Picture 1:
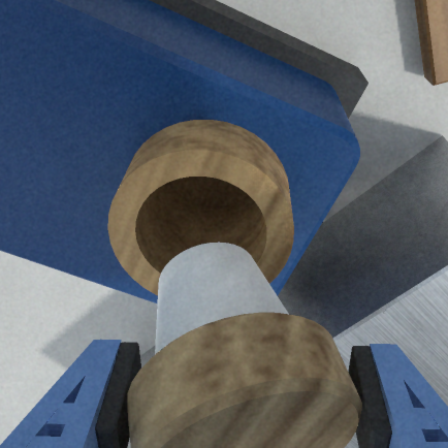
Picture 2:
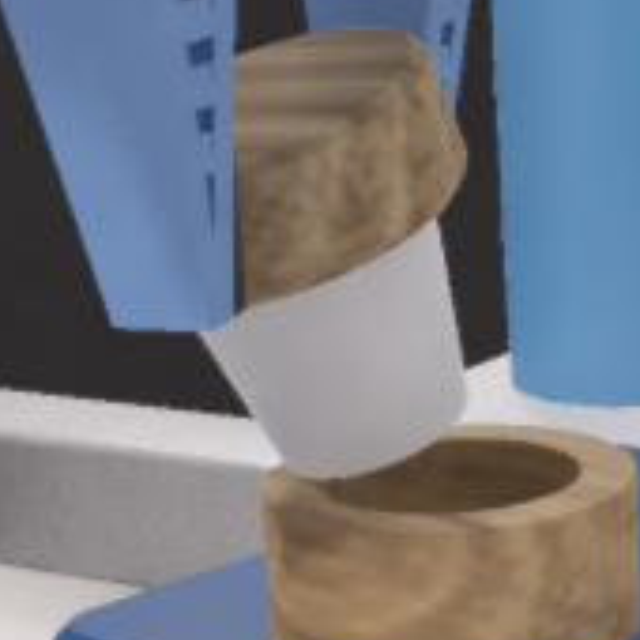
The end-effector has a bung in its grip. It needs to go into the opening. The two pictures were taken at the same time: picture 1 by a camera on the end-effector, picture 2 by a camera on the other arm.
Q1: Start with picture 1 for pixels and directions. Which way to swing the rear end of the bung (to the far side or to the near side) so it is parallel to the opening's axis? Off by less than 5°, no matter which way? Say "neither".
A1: Near side
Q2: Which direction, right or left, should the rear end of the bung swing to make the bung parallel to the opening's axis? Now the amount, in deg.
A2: Left, 17°
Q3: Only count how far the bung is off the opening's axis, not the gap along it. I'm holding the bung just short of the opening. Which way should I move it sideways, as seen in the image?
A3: Left.
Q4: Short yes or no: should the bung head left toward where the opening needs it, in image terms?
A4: Yes
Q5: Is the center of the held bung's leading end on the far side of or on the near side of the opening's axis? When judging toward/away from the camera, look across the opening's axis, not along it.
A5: Far side
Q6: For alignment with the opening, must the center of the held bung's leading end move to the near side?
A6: Yes
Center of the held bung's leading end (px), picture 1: [207, 278]
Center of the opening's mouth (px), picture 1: [201, 234]
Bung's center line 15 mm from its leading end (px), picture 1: [229, 357]
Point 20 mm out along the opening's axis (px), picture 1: [187, 319]
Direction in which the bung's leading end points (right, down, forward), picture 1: [-0.27, -0.62, 0.74]
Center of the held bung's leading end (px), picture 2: [375, 426]
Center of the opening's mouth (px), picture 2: [448, 474]
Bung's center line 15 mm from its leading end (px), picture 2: [310, 262]
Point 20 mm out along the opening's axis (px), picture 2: [434, 229]
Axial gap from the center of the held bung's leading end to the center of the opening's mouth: 4.1 mm
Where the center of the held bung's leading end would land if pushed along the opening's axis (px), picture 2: [378, 474]
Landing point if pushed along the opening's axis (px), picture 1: [209, 263]
